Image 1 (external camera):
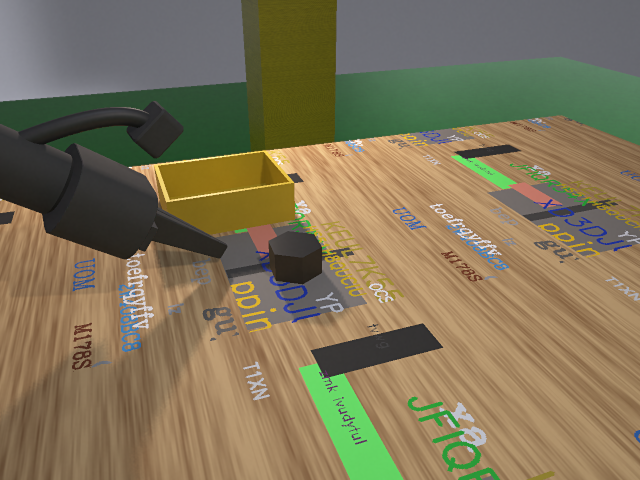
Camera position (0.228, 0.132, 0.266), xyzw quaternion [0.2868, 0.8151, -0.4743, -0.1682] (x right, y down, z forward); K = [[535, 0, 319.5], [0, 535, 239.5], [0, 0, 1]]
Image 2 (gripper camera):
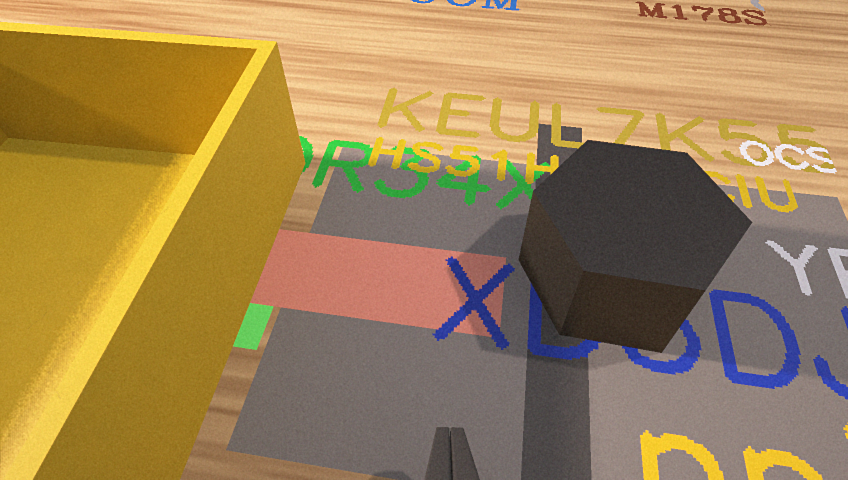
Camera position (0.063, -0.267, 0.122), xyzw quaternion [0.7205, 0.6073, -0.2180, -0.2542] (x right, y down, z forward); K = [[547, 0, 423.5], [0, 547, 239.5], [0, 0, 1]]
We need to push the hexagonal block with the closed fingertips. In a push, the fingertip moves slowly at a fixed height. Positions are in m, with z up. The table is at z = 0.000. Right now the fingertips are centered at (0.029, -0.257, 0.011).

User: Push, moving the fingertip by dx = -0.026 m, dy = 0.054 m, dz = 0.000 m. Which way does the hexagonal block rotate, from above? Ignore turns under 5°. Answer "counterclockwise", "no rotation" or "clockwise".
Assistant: counterclockwise
